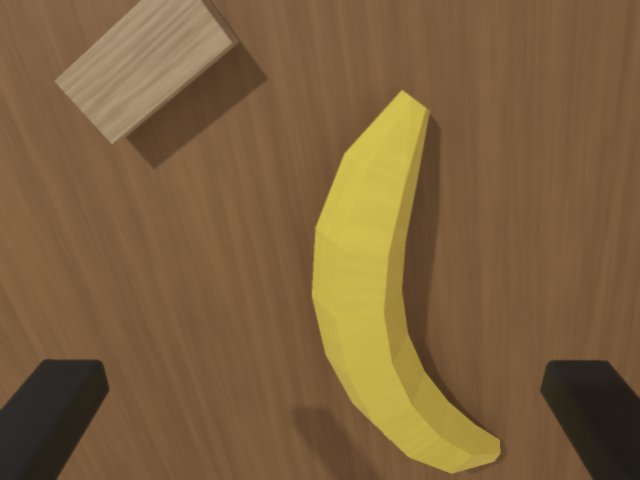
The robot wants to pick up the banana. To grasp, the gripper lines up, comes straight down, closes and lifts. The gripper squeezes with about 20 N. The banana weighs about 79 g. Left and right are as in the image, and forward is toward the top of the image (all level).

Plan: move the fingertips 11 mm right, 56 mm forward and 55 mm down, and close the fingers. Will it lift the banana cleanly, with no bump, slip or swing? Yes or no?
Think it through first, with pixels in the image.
Open fingertips: (192, 85) and (536, 84)
Their height above the table: 15 mm
Way in: clear.
Between the pads: nothing. They close 6 mm short of it.
Answer: No

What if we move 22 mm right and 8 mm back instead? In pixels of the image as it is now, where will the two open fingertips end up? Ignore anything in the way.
(210, 402) and (629, 403)

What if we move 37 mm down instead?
(161, 289) and (487, 289)

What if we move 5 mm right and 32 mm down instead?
(171, 298) and (509, 298)

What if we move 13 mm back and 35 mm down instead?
(166, 327) and (482, 327)
